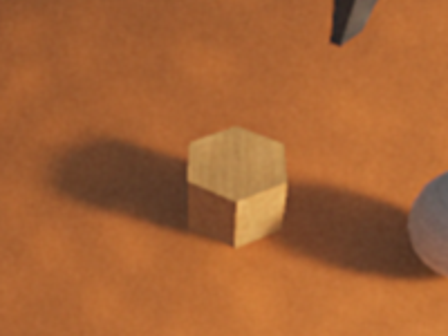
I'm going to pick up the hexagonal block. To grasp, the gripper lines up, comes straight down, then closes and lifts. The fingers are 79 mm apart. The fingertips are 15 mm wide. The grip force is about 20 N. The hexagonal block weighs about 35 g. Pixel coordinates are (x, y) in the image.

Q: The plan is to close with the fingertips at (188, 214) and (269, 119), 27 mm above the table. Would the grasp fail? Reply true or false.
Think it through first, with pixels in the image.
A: Way in: clear.
The fingers overlap it by 5 mm from their tips.
Width at the pads: 45 mm
Once gripped, the pads press on it head-on.
Weight: about 35 g
Center of mass: (235, 186), 4 mm horizontally from the middle of where it's gripped
The pads can hold that.
Answer: false
